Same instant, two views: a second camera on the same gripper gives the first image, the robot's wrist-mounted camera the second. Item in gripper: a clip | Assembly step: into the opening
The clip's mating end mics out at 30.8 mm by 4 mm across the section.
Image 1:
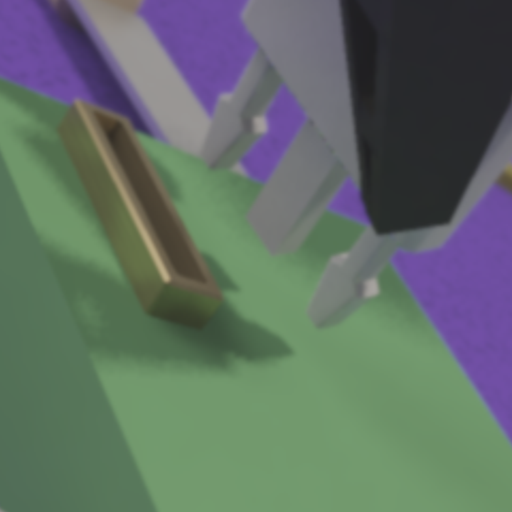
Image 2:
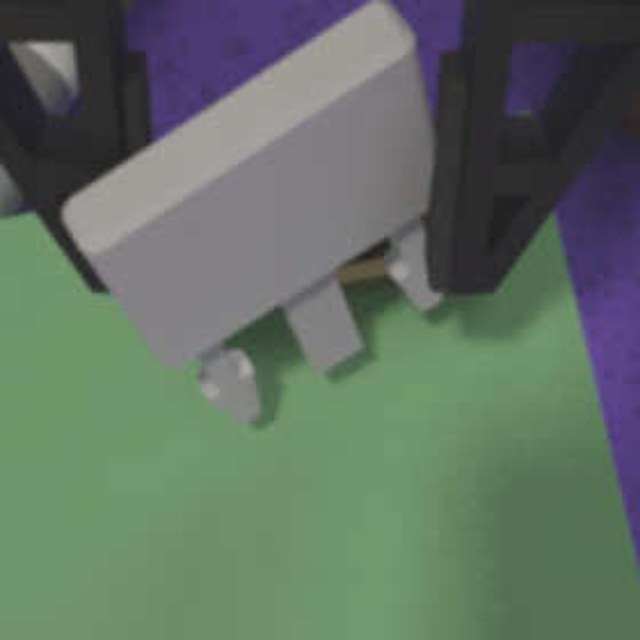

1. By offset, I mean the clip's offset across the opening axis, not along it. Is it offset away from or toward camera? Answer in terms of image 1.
Away
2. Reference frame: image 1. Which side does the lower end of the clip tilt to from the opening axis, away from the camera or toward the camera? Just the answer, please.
away
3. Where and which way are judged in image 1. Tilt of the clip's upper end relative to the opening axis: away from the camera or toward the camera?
toward
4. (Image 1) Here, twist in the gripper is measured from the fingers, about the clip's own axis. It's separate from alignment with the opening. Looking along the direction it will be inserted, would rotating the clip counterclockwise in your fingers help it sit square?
No
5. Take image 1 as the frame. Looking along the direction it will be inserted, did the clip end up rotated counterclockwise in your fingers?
Yes
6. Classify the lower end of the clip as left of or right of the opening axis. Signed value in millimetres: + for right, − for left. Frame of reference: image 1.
15
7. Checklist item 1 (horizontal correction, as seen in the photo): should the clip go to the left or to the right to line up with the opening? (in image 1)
Left
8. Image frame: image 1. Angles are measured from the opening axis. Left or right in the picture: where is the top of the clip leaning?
Left
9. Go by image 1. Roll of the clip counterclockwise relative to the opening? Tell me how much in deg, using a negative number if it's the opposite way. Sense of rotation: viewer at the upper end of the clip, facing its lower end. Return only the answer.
18
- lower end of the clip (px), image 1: (268, 237)
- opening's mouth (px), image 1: (147, 193)
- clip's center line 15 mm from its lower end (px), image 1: (326, 149)
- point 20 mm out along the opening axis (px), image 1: (240, 51)
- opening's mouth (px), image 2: (361, 244)
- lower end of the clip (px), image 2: (333, 351)
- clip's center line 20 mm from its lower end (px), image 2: (290, 252)
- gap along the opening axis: 3 mm
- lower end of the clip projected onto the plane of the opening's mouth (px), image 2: (333, 360)
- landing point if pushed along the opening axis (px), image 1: (253, 257)
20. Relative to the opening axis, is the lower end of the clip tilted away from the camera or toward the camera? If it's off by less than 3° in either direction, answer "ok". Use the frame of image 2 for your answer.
toward
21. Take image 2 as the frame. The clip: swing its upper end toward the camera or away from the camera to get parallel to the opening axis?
toward
